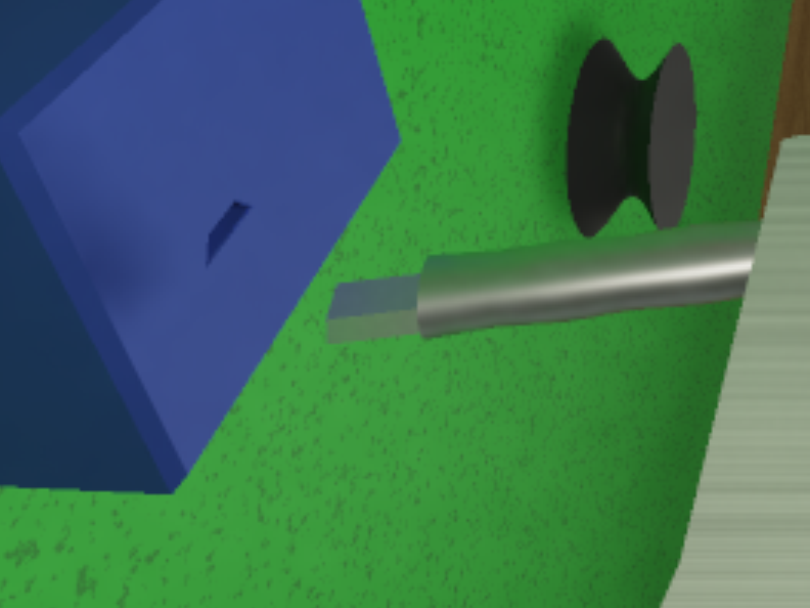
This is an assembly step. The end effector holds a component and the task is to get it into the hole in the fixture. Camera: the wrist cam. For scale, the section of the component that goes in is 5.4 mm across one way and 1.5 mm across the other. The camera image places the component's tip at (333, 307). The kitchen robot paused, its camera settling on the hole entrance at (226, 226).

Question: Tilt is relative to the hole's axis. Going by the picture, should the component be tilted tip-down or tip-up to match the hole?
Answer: tip-up
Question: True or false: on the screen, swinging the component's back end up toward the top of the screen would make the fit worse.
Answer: True
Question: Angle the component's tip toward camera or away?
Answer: away
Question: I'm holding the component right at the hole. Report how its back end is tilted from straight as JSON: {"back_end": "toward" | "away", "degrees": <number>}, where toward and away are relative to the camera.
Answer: {"back_end": "away", "degrees": 9.1}
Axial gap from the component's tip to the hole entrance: 8.5 mm
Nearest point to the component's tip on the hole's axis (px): (335, 230)
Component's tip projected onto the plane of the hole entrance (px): (224, 303)
